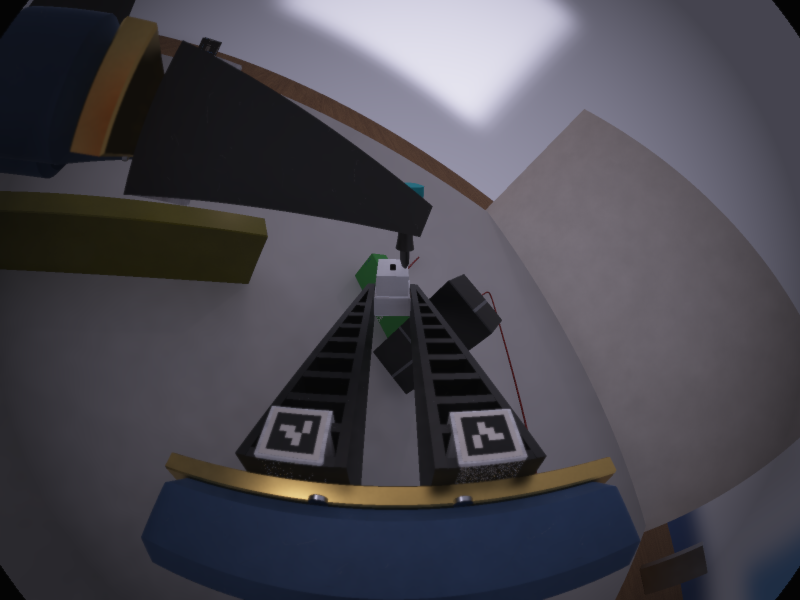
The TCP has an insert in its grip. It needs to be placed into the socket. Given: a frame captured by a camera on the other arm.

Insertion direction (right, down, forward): [-0.03, 0.85, 0.52]
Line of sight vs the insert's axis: 65°
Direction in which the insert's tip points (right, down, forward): [-0.03, 0.85, 0.52]
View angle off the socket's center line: 65°
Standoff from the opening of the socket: 1.4 mm
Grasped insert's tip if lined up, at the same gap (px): (392,264)
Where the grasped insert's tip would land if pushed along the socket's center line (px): (404,269)
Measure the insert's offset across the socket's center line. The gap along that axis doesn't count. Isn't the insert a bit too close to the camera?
Yes
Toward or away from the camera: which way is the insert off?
Toward the camera
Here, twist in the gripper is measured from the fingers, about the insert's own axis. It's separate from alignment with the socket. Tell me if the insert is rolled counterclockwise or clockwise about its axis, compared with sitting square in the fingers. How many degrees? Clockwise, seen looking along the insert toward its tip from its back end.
Can't tell exactly from this view: probably between 35° clockwise and 1° clockwise. I'd look again from closer, or from another side.
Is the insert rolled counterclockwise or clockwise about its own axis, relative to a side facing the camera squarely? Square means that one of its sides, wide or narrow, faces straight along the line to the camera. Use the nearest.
Counterclockwise
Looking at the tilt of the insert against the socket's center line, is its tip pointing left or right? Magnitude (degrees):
0°
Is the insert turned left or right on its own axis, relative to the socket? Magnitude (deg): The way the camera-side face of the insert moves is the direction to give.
Unclear from this view: somewhere between 14° right and 48° right. A closer look or another angle would help.
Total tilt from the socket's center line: 0°
